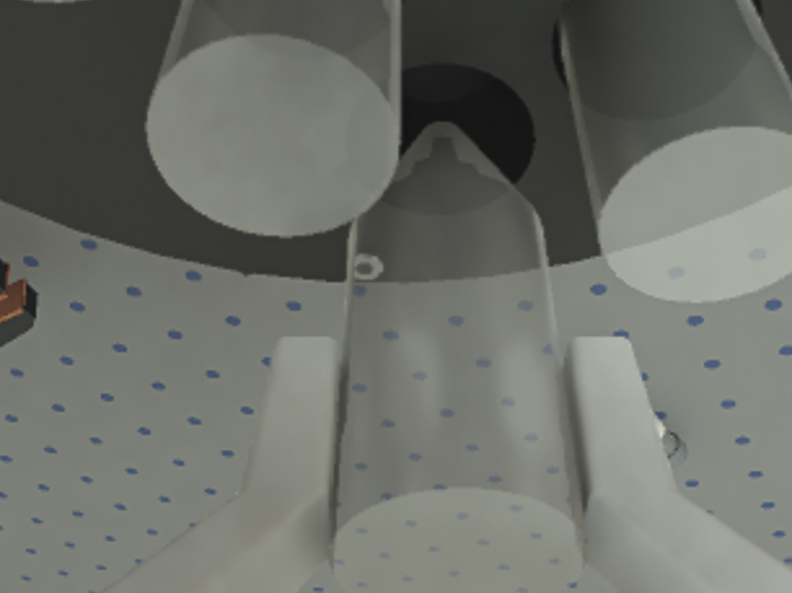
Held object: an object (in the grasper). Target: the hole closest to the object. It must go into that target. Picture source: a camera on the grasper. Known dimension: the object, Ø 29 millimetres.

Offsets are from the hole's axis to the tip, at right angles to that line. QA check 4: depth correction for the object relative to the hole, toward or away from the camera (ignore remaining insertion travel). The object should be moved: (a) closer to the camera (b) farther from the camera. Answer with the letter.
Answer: b
